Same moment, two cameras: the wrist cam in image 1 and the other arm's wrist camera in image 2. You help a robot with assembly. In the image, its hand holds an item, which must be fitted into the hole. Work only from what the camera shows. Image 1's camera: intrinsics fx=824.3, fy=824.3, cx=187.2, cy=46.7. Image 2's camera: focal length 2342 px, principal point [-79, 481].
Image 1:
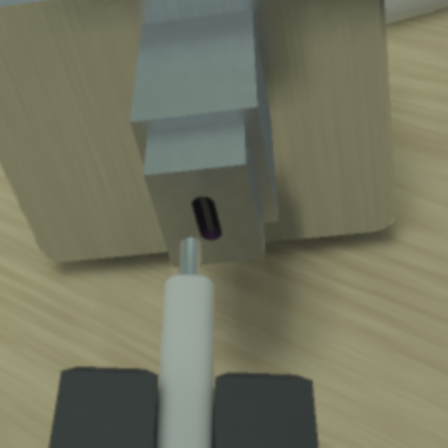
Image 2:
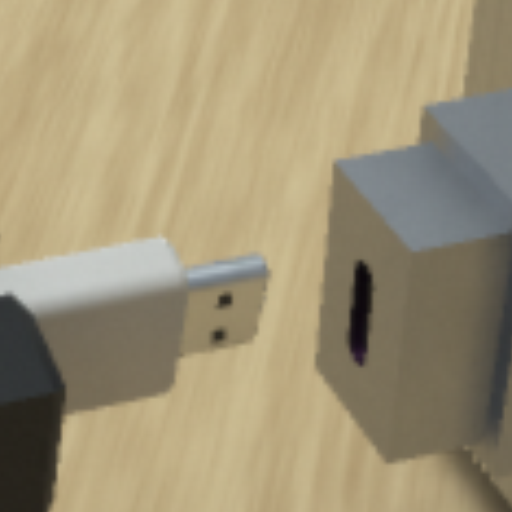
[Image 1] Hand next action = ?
Turn the item 11.9° counterclockwise, as seen from its tail end. Move the item 2.0 mm right and 1.8 mm away from the camera. Then push it straight in.
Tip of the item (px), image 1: [190, 257]
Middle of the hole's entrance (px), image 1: [207, 218]
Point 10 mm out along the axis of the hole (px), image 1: [206, 282]
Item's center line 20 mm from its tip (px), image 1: [185, 414]
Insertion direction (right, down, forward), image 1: [0.03, -0.61, 0.79]
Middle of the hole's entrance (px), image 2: [360, 313]
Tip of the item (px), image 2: [257, 297]
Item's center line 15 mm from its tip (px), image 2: [65, 336]
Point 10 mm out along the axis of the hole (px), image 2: [236, 339]
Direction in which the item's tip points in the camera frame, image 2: [0.96, -0.20, 0.21]
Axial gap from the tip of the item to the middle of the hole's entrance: 7.8 mm
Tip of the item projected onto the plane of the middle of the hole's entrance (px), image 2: [353, 277]
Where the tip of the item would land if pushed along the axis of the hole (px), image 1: [192, 209]
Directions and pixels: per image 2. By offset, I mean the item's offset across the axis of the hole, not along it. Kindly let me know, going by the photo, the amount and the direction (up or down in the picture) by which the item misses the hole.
Up, 2.7 mm
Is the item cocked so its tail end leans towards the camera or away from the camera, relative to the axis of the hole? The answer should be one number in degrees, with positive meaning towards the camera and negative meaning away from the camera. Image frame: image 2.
0.0
